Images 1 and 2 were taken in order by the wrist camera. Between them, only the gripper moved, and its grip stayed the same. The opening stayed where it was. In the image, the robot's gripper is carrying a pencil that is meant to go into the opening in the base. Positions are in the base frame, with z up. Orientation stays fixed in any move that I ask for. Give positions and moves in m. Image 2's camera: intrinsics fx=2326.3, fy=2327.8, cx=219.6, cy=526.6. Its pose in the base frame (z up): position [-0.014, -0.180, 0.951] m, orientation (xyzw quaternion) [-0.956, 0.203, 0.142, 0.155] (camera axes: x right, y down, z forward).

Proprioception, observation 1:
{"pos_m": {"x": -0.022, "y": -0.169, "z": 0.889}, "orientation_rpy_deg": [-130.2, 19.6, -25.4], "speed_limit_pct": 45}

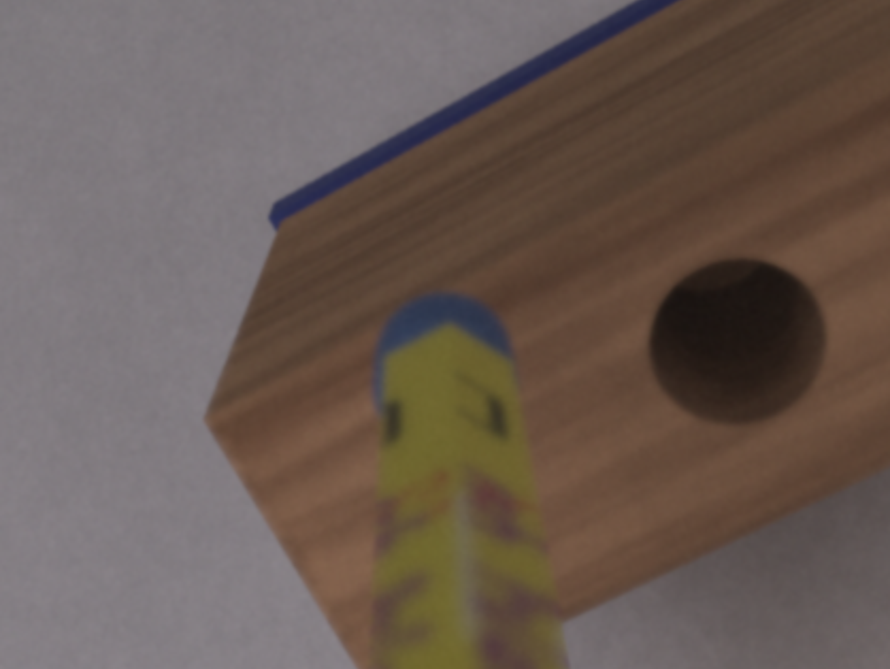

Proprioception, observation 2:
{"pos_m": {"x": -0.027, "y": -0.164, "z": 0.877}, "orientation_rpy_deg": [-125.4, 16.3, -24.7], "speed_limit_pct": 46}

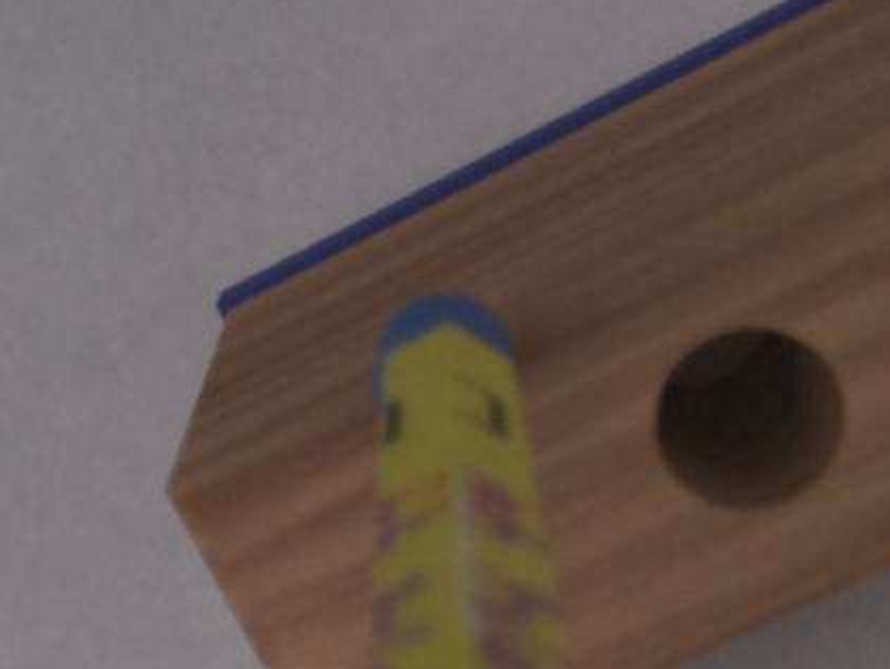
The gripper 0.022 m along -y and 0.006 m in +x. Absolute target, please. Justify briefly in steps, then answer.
Now at {"x": -0.027, "y": -0.164, "z": 0.877}
Move by {"x": 0.006, "y": -0.022, "z": 0.000}
x: -0.027 + 0.006 = -0.021
y: -0.164 - 0.022 = -0.186
z: 0.877 + 0.000 = 0.877
Answer: {"x": -0.021, "y": -0.186, "z": 0.877}
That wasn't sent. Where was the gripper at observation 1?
{"x": -0.022, "y": -0.169, "z": 0.889}
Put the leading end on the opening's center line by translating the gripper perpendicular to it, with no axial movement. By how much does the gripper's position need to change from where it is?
{"x": 0.014, "y": -0.009, "z": -0.007}
